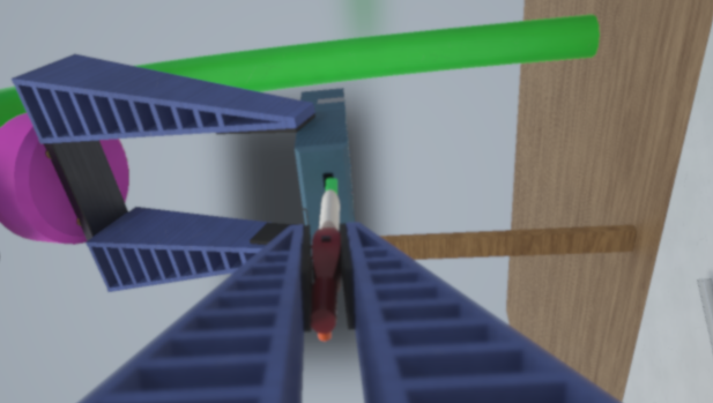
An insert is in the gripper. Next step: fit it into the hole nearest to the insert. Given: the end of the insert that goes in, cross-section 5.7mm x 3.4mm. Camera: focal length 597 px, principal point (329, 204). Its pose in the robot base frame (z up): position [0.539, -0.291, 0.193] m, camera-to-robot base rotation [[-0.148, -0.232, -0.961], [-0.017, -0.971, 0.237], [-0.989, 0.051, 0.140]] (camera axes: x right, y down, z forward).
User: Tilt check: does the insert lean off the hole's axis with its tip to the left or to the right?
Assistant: Right
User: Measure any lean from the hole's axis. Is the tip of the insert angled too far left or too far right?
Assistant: Too far right
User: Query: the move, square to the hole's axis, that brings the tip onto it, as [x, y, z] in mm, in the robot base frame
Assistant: [-0.1, -0.3, 1.2]
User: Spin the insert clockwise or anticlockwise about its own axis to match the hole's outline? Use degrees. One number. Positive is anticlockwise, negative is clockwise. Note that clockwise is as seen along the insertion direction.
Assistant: 3
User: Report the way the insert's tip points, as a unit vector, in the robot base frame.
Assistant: [-0.73, 0.68, 0.06]
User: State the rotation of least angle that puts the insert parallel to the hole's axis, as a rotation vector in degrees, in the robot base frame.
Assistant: [1, 1, -1]
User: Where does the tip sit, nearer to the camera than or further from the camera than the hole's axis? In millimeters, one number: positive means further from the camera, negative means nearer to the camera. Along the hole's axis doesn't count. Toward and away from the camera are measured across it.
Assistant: -0.4
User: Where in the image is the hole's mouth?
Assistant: (328, 180)
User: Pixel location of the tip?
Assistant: (332, 186)
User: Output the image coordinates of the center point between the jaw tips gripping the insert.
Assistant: (325, 248)
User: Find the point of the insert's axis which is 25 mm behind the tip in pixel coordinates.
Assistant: (329, 227)
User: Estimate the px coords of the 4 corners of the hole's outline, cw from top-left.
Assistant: (322, 173), (333, 172), (334, 188), (324, 189)
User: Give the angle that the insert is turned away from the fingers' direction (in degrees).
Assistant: 16
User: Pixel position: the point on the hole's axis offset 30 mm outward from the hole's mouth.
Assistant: (328, 230)
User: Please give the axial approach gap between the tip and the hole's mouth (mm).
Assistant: 4.5
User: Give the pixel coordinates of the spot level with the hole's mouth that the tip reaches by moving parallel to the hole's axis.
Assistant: (332, 179)
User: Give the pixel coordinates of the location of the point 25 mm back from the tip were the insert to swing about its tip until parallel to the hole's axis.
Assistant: (332, 228)
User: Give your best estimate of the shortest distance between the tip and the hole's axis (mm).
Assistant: 1.2
